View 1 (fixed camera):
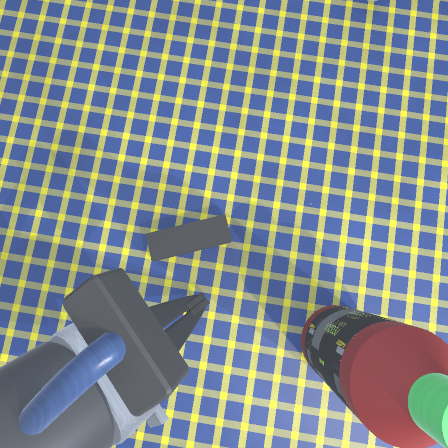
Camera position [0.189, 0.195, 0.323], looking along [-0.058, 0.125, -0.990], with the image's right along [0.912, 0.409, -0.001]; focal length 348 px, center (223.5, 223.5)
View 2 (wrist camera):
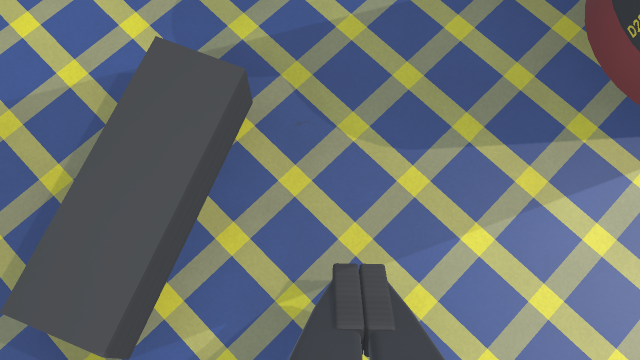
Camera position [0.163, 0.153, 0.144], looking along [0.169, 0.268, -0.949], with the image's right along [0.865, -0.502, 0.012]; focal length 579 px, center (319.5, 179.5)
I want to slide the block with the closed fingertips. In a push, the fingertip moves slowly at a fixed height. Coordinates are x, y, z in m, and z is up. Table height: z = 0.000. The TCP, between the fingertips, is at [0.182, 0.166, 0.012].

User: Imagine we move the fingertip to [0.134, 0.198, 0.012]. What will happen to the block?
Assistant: It slides, and turns clockwise by about 25° (seen from above).

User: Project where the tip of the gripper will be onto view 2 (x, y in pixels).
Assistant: [105, 260]

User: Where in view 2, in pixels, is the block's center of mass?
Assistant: [142, 193]

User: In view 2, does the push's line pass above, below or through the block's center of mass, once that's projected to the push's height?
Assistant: Below it

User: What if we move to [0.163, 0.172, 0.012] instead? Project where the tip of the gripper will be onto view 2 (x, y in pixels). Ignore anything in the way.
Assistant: [273, 297]

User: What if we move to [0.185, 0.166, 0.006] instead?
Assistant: [368, 273]
